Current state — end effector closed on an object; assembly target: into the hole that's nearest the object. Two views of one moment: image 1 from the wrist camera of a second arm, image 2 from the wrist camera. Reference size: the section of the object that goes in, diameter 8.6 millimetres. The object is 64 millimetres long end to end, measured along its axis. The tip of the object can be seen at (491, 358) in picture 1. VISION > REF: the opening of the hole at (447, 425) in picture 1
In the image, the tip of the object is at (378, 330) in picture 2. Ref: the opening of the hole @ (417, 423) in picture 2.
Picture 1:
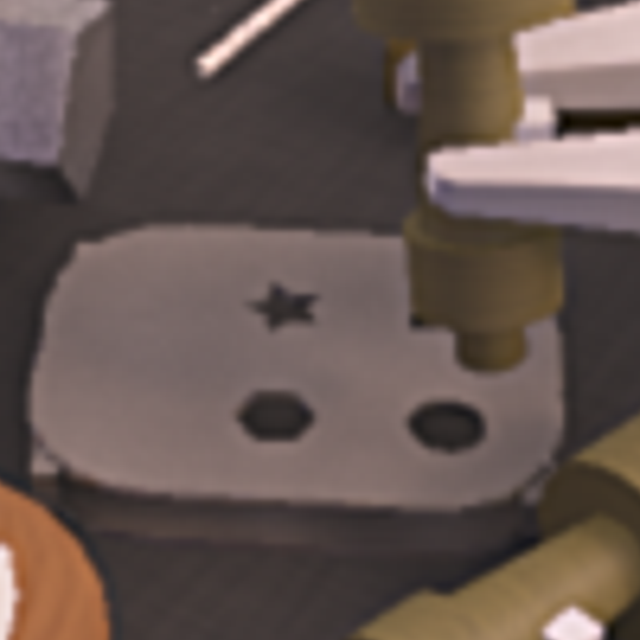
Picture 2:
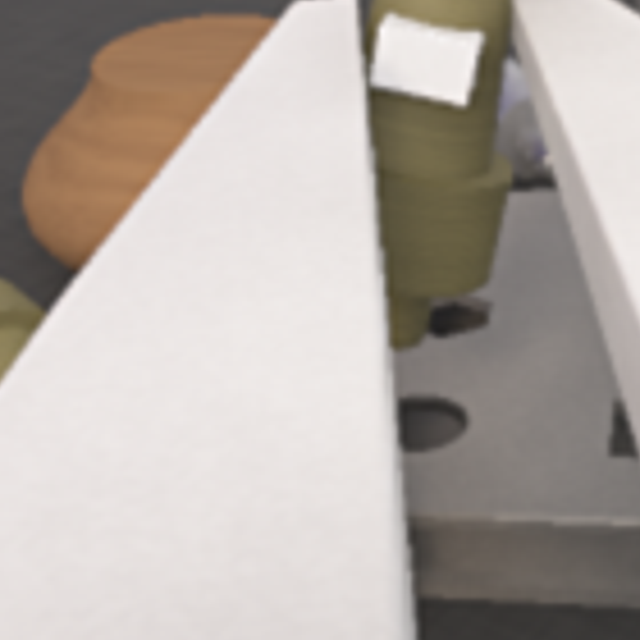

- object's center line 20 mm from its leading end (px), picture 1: (479, 202)
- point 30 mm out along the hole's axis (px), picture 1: (465, 230)
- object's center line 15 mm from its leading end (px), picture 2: (408, 179)
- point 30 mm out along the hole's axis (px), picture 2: (390, 139)
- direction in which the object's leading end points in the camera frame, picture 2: [-0.17, 0.94, 0.28]
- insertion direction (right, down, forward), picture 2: [0.10, 0.92, 0.37]
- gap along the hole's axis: 12.7 mm
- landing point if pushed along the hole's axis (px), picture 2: (390, 447)
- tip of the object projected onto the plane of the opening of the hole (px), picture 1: (482, 438)
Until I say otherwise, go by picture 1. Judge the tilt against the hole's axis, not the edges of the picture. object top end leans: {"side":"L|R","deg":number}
{"side":"L","deg":9}
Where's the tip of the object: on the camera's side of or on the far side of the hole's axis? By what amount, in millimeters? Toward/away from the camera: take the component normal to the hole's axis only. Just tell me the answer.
1.6 mm to the camera's side
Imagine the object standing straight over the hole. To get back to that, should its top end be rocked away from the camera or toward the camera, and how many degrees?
Toward the camera, 14 degrees.
